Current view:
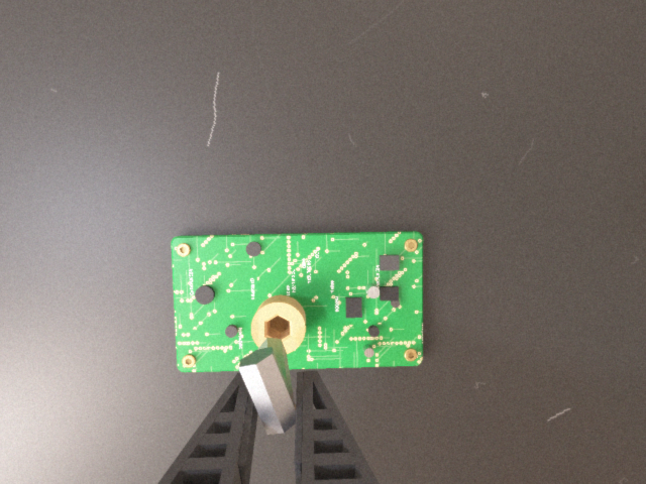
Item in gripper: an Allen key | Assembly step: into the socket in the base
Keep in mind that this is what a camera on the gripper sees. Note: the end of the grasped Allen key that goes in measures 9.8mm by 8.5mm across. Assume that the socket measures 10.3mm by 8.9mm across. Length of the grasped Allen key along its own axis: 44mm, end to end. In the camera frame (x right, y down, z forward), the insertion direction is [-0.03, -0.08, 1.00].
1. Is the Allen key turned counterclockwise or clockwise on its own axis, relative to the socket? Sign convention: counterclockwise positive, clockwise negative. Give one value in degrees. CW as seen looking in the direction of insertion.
20

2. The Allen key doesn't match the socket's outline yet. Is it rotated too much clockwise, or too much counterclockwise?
It's rotated too much counterclockwise.

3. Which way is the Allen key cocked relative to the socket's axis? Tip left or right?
left

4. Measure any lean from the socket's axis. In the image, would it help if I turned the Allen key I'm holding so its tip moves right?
Yes

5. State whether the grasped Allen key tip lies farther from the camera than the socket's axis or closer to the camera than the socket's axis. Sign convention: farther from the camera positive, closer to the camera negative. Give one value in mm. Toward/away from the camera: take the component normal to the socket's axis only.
2.8

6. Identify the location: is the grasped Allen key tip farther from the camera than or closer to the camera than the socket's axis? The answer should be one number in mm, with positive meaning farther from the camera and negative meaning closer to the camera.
2.8
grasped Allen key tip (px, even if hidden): x=272, y=349
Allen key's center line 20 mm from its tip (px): x=273, y=373
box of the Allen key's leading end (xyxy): [260, 338, 283, 360]
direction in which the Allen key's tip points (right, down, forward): [-0.15, -0.09, 0.98]
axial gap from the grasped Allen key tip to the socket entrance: 15.0 mm
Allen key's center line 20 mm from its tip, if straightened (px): x=265, y=373
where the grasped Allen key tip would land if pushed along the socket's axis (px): x=276, y=335
